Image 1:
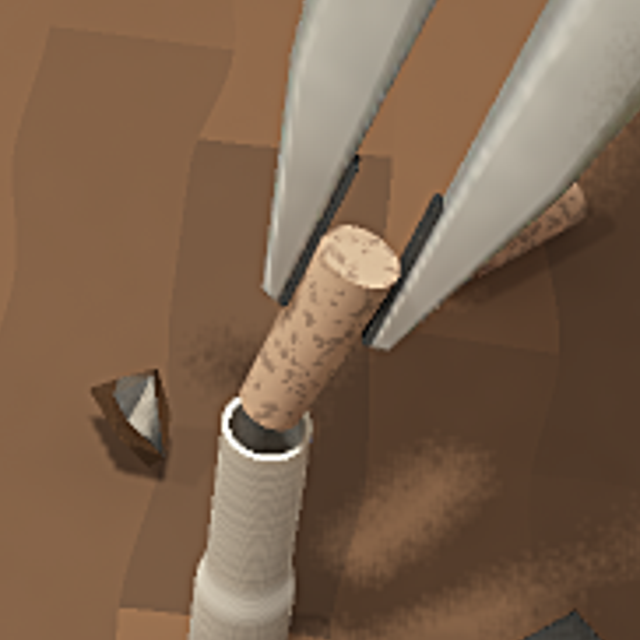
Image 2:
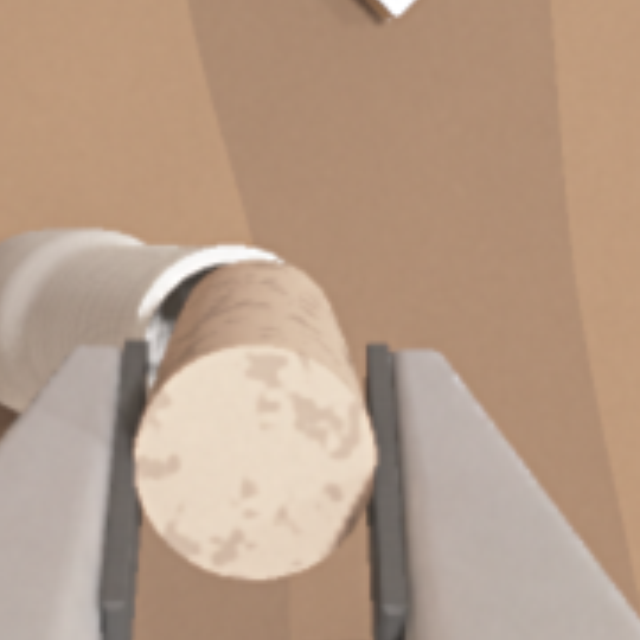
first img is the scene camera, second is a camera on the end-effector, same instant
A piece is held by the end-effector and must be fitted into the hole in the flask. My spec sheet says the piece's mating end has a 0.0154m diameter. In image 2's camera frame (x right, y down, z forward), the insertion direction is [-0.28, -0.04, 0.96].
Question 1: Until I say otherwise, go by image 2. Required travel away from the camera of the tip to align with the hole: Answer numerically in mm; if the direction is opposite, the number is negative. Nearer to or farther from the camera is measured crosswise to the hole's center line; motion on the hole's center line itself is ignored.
0
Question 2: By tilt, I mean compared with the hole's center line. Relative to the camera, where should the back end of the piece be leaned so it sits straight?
Away from the camera
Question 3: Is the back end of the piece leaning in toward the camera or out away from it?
toward
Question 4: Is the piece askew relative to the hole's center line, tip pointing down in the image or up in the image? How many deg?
up, 12°
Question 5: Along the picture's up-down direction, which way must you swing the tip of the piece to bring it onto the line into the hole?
Downward
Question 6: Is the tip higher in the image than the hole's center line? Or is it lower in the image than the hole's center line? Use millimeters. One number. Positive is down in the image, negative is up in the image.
-2
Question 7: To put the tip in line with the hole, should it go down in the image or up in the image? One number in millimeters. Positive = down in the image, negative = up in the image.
2
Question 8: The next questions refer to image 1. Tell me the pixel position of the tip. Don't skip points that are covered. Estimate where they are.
(270, 405)
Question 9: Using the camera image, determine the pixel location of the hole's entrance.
(267, 425)
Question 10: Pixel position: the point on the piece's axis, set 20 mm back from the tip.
(310, 338)
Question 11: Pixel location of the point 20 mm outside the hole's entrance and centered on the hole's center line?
(276, 361)
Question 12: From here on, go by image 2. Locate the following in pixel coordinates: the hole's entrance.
(232, 350)
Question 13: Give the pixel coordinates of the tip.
(257, 334)
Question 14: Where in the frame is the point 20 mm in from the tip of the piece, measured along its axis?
(256, 387)
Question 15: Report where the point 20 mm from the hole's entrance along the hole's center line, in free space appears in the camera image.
(300, 361)
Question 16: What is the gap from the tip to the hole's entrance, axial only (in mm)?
9 mm
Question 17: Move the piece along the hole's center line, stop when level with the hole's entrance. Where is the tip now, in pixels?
(229, 331)
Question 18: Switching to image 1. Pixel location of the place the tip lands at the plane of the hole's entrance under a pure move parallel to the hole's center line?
(266, 431)
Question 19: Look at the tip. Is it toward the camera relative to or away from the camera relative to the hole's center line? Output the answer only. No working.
toward
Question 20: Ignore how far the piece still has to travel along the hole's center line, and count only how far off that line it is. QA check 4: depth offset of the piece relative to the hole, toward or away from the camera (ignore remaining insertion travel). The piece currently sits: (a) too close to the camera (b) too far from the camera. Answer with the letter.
a
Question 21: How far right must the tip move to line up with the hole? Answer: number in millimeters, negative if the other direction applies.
0
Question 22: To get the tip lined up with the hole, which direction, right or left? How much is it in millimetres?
0 mm
